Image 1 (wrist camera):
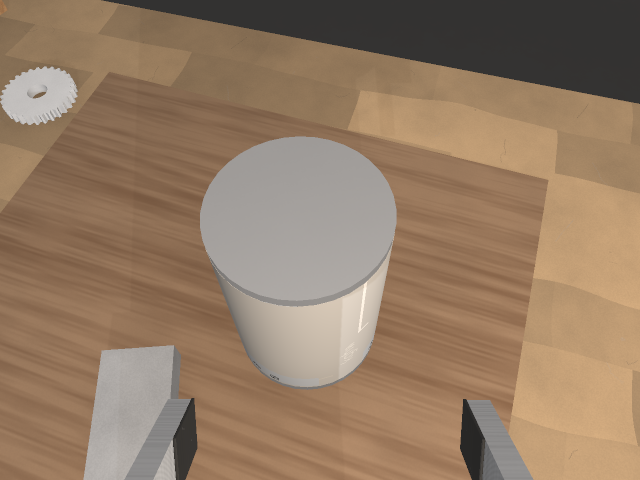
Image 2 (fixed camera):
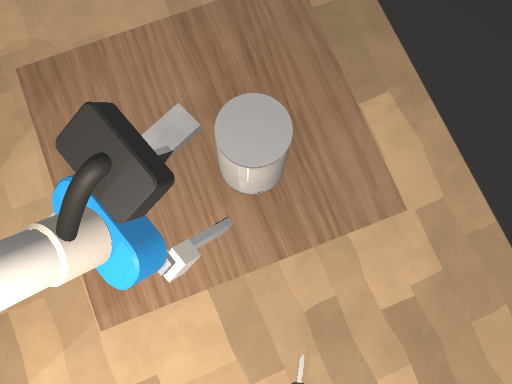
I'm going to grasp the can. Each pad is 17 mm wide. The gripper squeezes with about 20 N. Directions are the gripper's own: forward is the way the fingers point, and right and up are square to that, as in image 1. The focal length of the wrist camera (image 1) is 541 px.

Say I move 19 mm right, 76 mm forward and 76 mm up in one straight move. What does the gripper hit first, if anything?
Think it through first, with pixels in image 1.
Path of the gripper's tip: (328, 423) to (376, 146)
Height above the table: 113 mm to 113 mm
After 51 mm, a finger hits the can at (239, 285).
Answer: The can

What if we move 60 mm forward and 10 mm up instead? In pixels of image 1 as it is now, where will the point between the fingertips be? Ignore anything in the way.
(328, 315)

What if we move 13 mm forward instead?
(328, 400)

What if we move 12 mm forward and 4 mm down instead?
(328, 412)

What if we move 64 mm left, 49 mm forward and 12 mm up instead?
(161, 320)

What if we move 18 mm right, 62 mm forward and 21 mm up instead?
(374, 287)

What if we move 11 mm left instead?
(292, 423)

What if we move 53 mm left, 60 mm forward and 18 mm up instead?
(195, 297)
